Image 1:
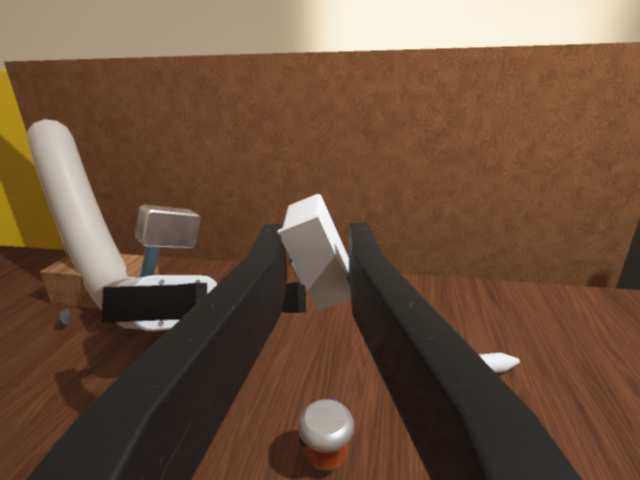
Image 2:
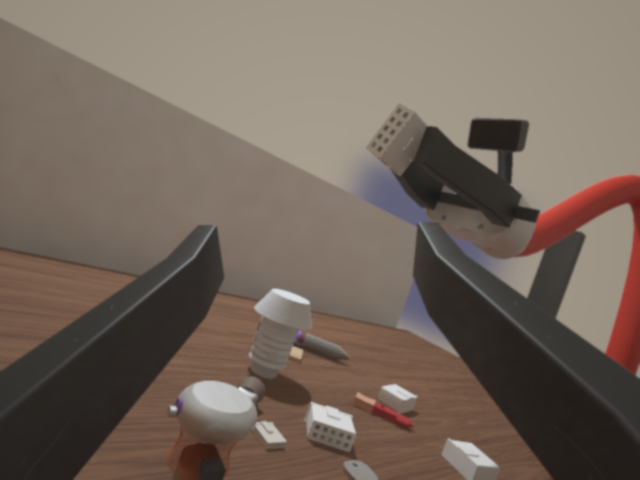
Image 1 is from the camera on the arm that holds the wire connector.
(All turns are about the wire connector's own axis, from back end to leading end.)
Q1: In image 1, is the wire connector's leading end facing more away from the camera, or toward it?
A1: Away
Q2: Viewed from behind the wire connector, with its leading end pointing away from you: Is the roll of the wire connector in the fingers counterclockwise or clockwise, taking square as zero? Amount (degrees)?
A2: 21.7° counterclockwise
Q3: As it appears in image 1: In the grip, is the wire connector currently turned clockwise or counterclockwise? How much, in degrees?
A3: 21.7° counterclockwise
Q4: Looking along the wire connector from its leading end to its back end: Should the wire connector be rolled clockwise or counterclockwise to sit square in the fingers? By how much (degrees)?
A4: 21.7° counterclockwise
